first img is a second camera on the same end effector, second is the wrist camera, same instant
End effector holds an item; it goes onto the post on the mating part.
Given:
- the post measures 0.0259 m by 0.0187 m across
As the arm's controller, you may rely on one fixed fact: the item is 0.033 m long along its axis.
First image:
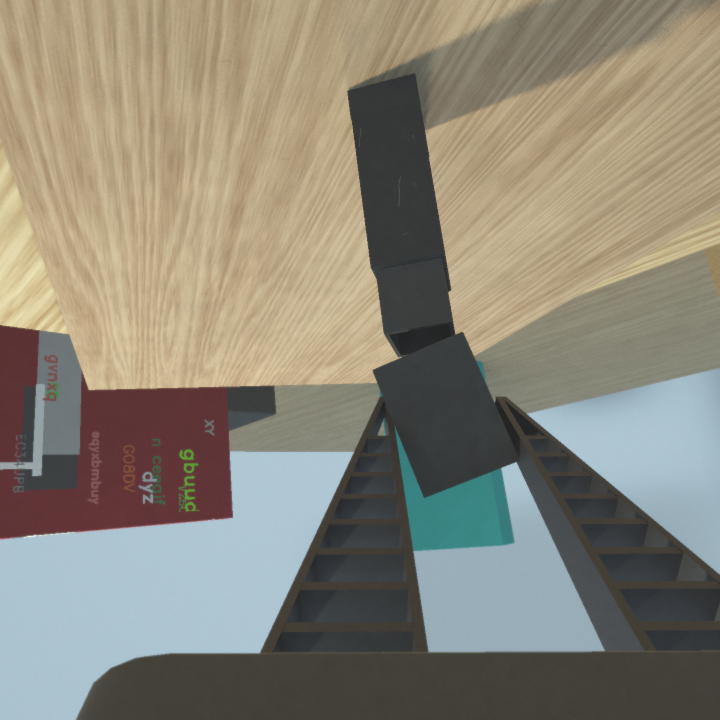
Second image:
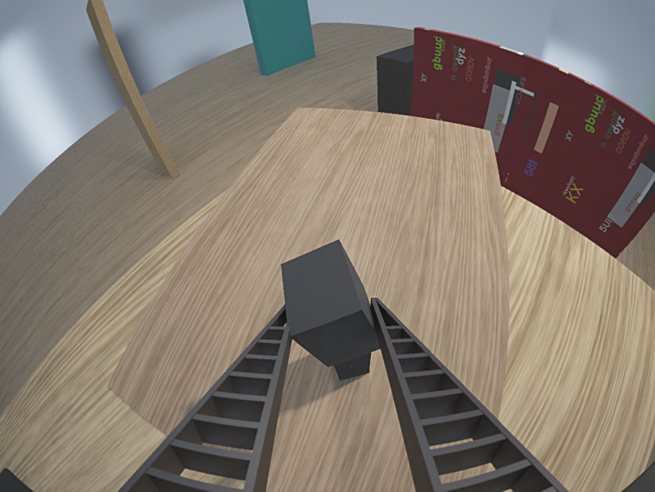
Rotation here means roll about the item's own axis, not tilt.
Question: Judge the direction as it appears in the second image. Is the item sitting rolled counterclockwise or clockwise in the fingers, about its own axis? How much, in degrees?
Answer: 12 degrees counterclockwise

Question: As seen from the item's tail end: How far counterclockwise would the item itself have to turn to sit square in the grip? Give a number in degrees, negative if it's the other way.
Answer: -12

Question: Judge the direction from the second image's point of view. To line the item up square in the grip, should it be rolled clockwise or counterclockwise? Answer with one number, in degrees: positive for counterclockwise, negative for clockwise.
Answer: -12
